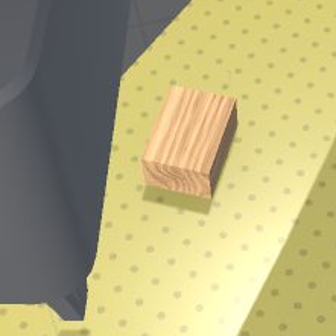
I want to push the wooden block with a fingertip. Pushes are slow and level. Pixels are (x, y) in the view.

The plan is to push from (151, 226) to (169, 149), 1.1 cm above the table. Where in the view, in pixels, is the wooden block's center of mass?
(191, 141)

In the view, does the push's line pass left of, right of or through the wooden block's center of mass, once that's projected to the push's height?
Left of it

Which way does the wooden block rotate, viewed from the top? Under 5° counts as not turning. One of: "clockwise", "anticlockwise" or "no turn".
clockwise
